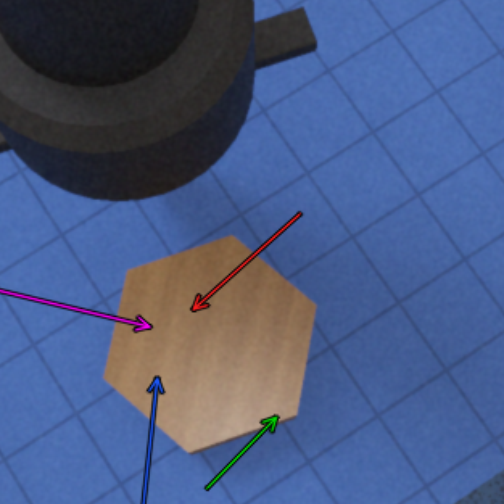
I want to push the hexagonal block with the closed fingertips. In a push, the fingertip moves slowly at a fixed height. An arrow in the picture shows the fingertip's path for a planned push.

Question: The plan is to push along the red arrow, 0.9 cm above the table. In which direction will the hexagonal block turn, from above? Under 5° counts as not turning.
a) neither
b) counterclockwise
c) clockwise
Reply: b
